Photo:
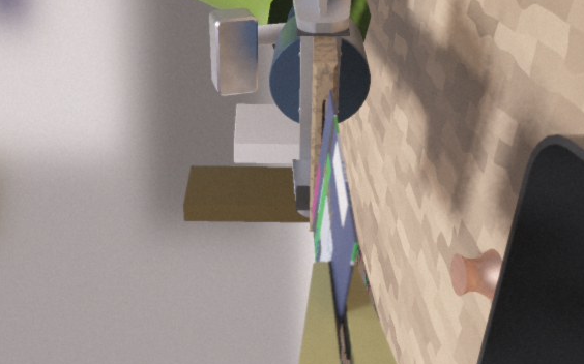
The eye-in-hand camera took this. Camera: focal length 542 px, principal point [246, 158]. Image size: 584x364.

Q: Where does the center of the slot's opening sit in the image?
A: [322, 154]

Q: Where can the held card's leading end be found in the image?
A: [321, 153]

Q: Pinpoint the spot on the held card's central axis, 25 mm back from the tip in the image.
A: [325, 189]

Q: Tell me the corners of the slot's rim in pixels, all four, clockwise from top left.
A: [322, 102], [325, 102], [321, 201], [319, 201]

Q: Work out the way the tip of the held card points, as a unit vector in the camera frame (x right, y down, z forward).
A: [0.06, -0.51, 0.86]

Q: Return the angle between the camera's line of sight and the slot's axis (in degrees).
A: 34°

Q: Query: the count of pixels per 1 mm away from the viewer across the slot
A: 1.9

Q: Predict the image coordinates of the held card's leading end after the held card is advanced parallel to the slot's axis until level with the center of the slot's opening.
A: [320, 123]

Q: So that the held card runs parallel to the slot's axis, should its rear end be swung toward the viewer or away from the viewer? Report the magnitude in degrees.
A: Away, 4°

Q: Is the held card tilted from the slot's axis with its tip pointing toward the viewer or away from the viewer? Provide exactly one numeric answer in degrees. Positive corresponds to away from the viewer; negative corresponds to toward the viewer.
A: +4

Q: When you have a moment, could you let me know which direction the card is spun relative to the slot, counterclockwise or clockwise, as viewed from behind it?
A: Clockwise

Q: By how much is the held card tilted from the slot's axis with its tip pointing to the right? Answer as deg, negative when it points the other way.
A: -3

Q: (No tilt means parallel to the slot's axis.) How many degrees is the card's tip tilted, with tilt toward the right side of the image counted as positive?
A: -3°

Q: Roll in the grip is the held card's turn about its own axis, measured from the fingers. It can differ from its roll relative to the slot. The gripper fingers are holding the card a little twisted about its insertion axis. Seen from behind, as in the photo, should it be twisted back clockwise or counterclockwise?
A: Counterclockwise

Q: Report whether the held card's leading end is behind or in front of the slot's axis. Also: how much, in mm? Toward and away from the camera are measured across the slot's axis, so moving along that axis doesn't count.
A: In front, 16.2 mm

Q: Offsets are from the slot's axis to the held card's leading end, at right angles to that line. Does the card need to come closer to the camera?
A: No.
